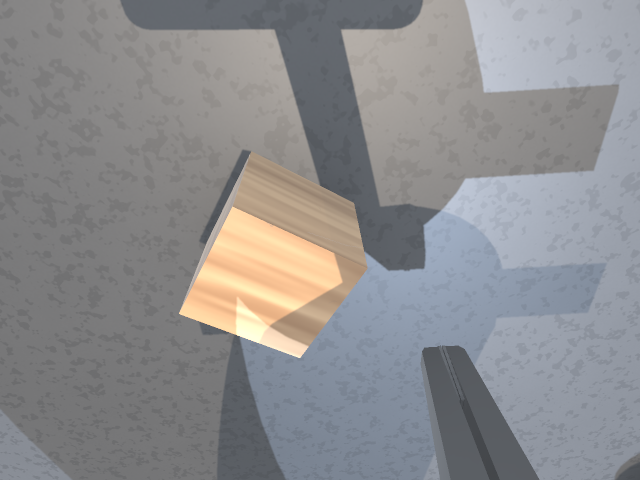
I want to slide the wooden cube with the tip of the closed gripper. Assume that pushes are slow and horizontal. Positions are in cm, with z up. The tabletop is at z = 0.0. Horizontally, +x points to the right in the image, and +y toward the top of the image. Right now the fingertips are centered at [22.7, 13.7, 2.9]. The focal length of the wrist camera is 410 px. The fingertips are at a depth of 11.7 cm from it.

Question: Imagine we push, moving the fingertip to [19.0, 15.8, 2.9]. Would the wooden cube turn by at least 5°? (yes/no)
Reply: no

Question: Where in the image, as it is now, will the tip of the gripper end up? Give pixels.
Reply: [307, 295]

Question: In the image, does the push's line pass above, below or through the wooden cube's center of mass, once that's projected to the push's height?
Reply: Through it
